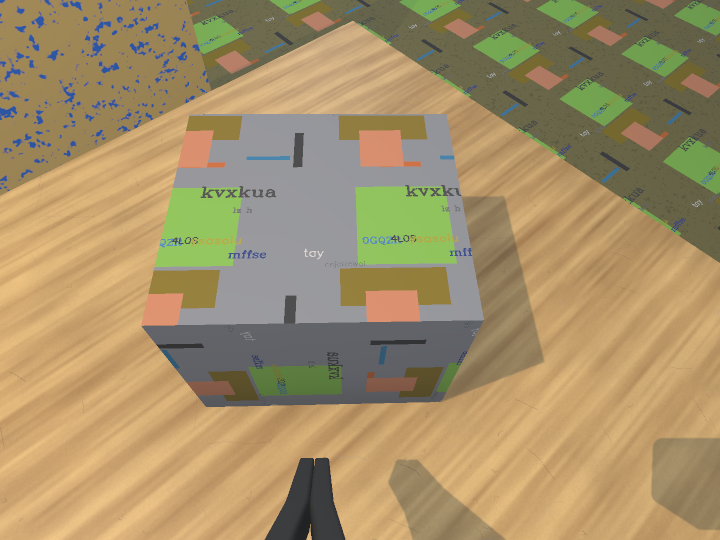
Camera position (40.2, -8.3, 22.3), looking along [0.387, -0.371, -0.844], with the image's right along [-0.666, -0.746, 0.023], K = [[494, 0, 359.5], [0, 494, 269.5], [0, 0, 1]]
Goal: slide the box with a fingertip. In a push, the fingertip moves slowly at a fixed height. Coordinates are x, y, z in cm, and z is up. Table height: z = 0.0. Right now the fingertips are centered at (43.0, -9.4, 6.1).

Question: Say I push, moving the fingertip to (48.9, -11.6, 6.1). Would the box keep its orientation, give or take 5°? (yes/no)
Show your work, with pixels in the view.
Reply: The push goes from (314, 473) to (260, 306).
In the view, it goes mostly up.
The center of mass is at (322, 265). Projected to the push's height, it's at (320, 239).
The push's line passes left of the center of mass.
Pushing up, left of the center of mass, turns it clockwise.
Answer: no

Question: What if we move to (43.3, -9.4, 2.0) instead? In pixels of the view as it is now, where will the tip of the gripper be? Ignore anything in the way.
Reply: (316, 489)

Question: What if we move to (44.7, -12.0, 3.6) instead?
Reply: (344, 403)

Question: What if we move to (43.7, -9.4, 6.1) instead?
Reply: (301, 456)
